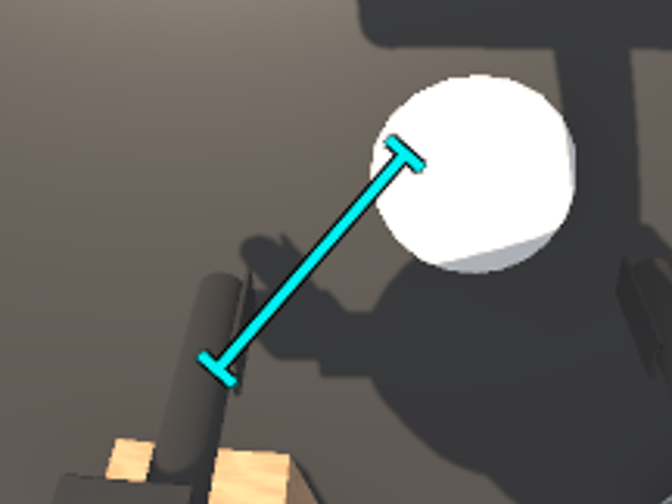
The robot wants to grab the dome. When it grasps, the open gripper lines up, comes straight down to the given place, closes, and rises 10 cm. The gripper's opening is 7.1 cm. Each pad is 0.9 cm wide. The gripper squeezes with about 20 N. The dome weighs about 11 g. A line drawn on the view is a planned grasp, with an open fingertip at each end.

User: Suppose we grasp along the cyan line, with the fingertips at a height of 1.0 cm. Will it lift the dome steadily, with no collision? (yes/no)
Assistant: no
